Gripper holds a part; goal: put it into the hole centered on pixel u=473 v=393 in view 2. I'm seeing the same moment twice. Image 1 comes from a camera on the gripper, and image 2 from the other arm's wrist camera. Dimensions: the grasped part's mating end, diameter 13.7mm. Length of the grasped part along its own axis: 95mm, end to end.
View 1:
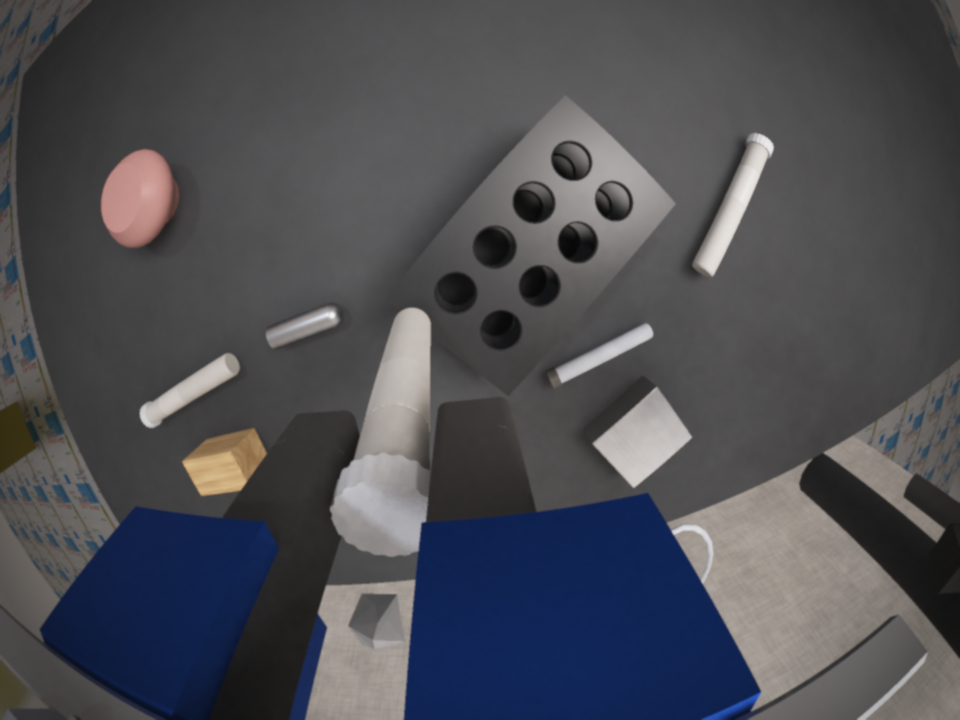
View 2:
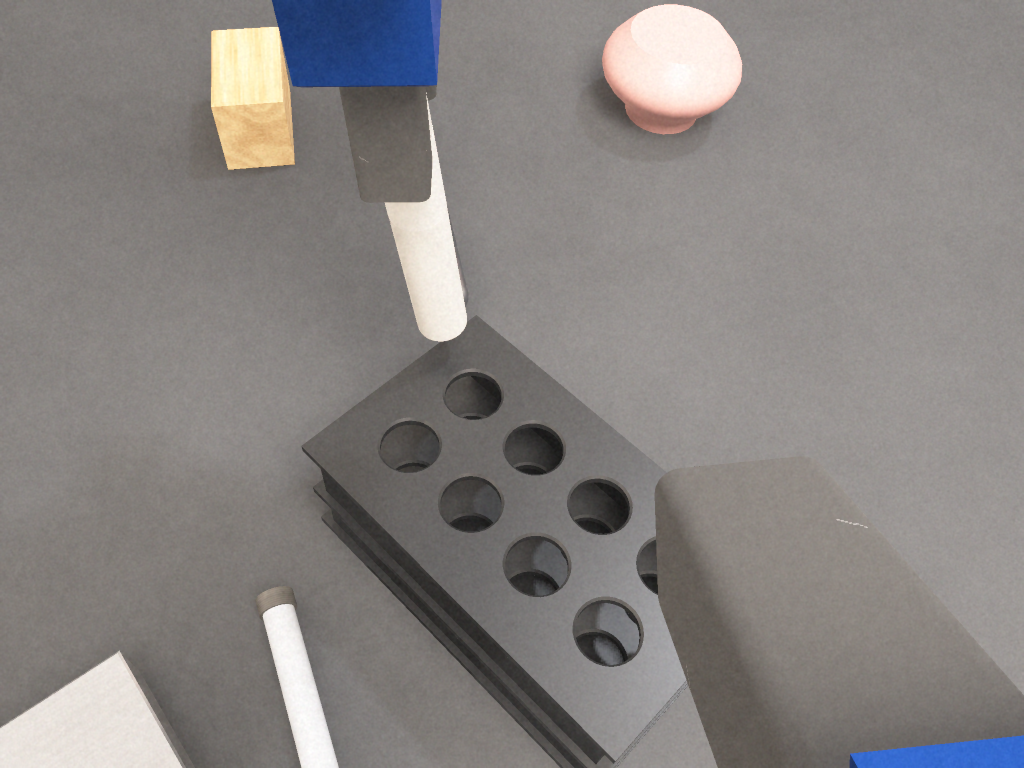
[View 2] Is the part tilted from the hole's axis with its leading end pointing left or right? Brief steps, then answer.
Leading end at (442, 322)
30 mm back along its center line: (427, 254)
If it were straight, that would be at (441, 248)
The difference has a component of 13.8 px left
At about 4.05 px/mm, that's 13.8 / 4.05 = 3.4 mm
Its back end leans asin(3.4 / 30) = 7° that way, so its leading end points right
Answer: Right
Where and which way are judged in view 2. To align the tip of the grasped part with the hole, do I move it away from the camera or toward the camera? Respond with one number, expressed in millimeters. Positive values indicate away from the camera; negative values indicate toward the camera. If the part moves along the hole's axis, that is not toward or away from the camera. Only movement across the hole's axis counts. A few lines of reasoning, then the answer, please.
Leading end at (442, 322), hole at (473, 393)
Gap along the axis ≈ 9.9 mm
Pushed straight in, it lands at (443, 343)
Its miss has a component of 50.0 px away from the camera
Scale that way ≈ 2.93 px/mm
Offset = 50.0 / 2.93 = 17.1 mm
Answer: -17.1
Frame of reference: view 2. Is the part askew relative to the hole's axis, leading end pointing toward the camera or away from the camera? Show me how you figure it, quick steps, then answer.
If it were straight, the part would be seen about 38° from end-on
It's seen about 35° from end-on
Its back end leans 38 - 35 = 3° toward the camera, so its leading end points away from the camera
Answer: Away
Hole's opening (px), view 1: (455, 293)
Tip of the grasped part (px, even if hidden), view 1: (412, 325)
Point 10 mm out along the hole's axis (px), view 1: (455, 296)
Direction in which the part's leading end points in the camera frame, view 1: [-0.12, -0.38, 0.92]
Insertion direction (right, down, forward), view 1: [-0.04, -0.28, 0.96]
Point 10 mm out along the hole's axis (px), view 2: (474, 373)
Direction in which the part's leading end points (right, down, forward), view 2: [0.06, 0.50, 0.86]
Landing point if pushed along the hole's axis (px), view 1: (415, 319)
